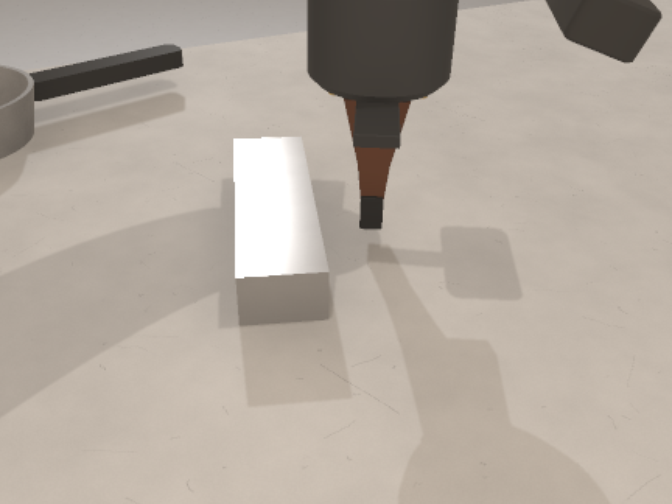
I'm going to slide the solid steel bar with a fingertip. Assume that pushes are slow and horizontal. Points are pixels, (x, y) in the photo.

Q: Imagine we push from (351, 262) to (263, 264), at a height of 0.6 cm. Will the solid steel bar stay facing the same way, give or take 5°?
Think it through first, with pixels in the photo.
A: In the photo, it goes mostly left.
The center of mass is at (274, 217). Projected to the push's height, it's at (275, 229).
The push's line passes below the center of mass.
Pushing left, below the center of mass, turns it clockwise.
Answer: No
